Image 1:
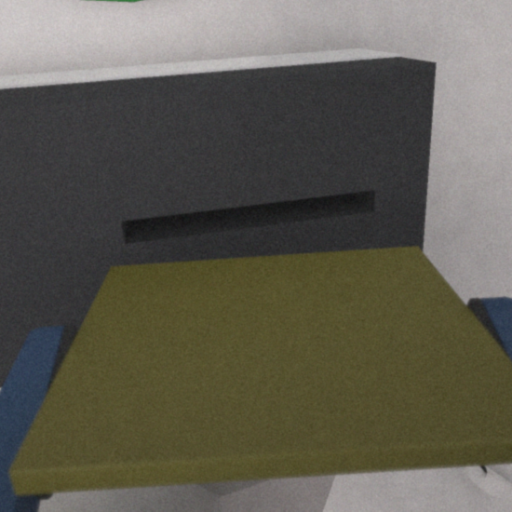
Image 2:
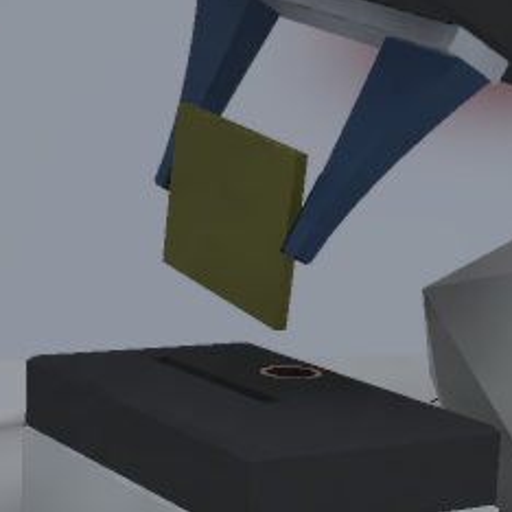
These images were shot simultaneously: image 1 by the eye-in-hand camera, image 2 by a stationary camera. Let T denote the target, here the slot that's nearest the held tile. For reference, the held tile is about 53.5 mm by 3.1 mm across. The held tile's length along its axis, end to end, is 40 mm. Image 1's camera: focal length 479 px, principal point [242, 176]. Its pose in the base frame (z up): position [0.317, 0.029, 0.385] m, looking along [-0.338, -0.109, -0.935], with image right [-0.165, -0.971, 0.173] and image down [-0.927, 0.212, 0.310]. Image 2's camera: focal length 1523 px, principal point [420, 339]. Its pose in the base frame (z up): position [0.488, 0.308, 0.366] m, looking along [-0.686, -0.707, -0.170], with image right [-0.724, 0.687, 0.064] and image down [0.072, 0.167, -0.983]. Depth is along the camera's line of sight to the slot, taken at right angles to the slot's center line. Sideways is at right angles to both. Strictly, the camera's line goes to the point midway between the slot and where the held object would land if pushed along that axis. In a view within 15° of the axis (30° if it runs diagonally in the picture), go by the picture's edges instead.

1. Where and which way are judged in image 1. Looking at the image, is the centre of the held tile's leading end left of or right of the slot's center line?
left
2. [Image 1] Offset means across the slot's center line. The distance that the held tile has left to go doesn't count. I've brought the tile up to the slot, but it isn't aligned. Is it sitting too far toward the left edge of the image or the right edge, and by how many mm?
The left edge, 2.1 mm
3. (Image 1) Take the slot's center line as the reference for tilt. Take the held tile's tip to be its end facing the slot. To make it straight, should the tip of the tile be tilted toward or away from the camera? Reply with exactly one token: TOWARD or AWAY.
TOWARD
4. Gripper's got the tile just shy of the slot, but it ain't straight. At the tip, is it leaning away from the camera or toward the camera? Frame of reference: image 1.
Away
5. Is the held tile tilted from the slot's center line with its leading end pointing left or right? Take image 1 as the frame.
right
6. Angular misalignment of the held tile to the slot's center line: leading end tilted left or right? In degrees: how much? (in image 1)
right, 8°
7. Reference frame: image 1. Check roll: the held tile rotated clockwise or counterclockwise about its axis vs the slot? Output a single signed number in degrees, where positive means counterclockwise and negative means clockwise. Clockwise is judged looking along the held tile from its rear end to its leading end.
0
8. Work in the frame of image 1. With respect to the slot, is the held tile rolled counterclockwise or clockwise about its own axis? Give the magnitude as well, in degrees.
0°
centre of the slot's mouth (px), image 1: [253, 216]
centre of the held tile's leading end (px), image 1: [264, 263]
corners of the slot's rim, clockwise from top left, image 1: [121, 221], [375, 190], [374, 211], [124, 244]
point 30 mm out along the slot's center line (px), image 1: [290, 289]
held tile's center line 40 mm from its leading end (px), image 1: [289, 464]
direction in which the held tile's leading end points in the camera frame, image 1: [-0.02, -0.31, 0.95]
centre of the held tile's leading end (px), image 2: [220, 294]
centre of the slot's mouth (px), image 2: [212, 378]
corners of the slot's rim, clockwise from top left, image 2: [148, 358], [167, 356], [284, 401], [264, 403]
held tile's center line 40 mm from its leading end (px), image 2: [239, 127]
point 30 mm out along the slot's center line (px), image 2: [218, 254]
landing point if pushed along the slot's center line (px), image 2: [217, 380]
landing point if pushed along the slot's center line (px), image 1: [243, 217]
